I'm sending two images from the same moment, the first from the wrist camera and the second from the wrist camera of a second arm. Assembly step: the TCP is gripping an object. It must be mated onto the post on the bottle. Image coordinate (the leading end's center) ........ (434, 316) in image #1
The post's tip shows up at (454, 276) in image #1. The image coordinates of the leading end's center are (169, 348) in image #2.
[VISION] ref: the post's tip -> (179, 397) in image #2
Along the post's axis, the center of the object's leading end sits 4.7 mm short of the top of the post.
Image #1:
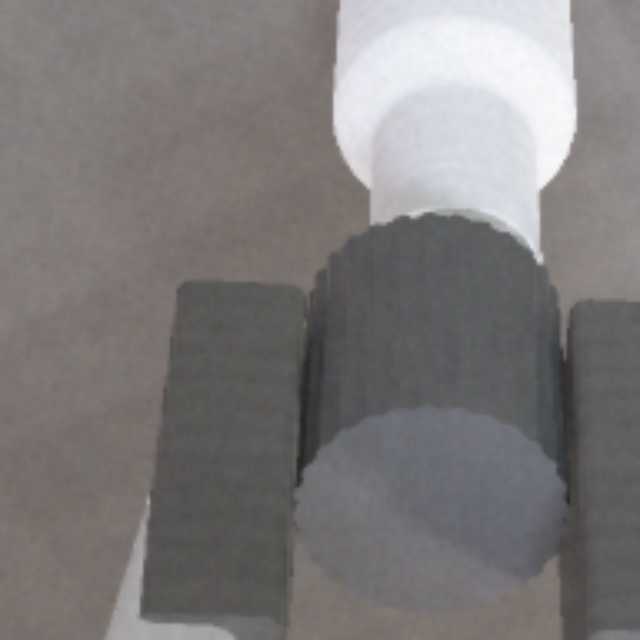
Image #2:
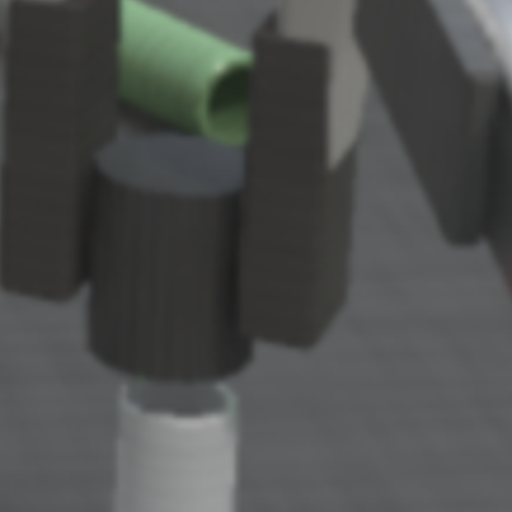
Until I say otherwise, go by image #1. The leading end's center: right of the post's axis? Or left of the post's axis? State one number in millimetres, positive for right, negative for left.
-1.3
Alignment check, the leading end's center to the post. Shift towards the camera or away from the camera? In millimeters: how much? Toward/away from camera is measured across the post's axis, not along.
0.3 mm away
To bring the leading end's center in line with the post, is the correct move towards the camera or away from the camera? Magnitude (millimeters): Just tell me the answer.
0.3 mm away
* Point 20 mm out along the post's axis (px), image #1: (454, 473)
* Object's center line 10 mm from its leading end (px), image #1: (433, 414)
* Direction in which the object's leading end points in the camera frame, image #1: [-0.05, -0.61, 0.79]
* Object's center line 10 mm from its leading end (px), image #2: (174, 253)
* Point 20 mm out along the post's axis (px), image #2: (189, 205)
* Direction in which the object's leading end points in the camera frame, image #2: [0.00, 0.97, 0.25]
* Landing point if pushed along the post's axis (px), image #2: (167, 393)
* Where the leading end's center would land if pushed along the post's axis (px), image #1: (434, 272)
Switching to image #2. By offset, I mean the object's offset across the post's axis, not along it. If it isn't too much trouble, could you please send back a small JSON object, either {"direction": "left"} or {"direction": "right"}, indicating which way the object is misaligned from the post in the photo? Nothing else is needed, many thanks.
{"direction": "left"}
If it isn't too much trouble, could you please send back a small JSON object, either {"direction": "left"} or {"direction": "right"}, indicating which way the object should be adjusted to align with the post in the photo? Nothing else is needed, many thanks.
{"direction": "right"}
